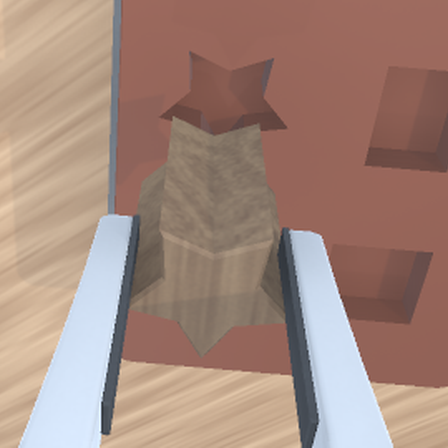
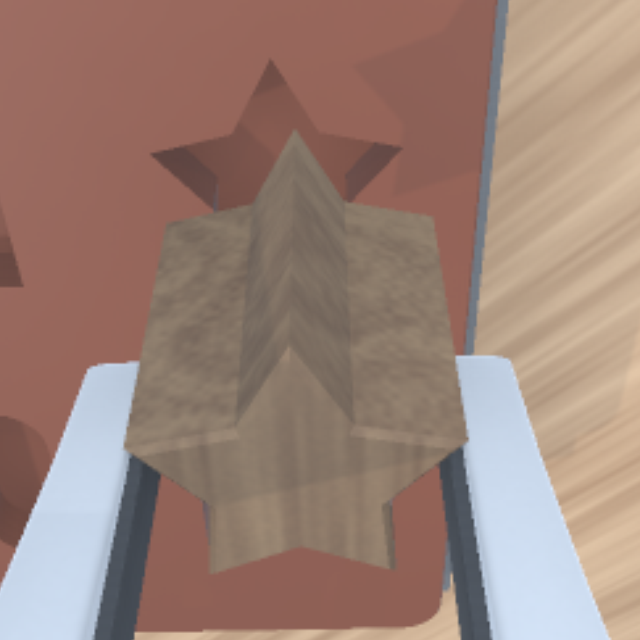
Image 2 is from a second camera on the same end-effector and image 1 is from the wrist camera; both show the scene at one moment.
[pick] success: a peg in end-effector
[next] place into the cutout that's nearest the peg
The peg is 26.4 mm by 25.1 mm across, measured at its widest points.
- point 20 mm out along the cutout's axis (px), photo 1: (227,157)
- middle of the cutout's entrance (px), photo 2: (278,188)

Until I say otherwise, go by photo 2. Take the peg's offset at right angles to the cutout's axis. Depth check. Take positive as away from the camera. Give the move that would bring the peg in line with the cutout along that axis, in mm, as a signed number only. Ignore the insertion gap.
+3.4

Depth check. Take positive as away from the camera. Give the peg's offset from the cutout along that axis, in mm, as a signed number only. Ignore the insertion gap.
-3.4
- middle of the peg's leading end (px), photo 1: (210,167)
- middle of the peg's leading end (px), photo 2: (300,253)
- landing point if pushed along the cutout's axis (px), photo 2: (302,162)

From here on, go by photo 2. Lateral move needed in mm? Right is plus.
-2.7 mm

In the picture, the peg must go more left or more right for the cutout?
More left
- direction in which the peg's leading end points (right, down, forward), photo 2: [-0.01, -0.71, 0.71]
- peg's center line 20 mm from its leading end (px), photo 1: (209,236)
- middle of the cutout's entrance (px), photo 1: (225,104)
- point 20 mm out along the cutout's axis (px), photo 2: (273,283)

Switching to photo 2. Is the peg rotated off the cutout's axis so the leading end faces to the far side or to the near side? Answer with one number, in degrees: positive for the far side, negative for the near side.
-1
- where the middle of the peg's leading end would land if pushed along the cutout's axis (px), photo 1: (210,115)
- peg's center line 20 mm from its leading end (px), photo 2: (299,380)
